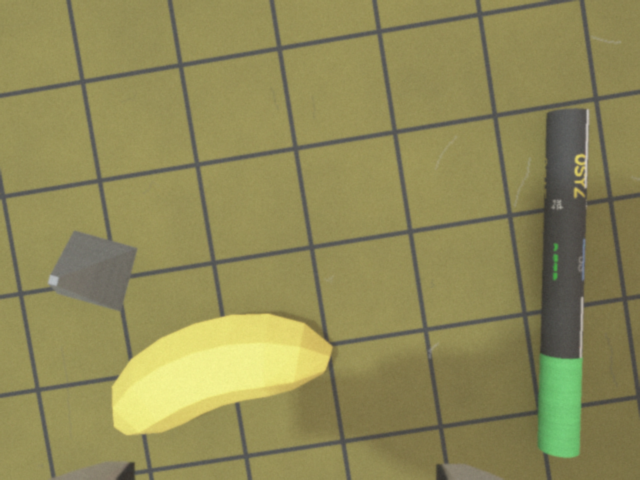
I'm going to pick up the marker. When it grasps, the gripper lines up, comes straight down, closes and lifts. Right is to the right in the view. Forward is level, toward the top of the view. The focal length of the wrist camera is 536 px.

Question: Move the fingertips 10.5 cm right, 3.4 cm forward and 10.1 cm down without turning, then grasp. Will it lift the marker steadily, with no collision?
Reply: No
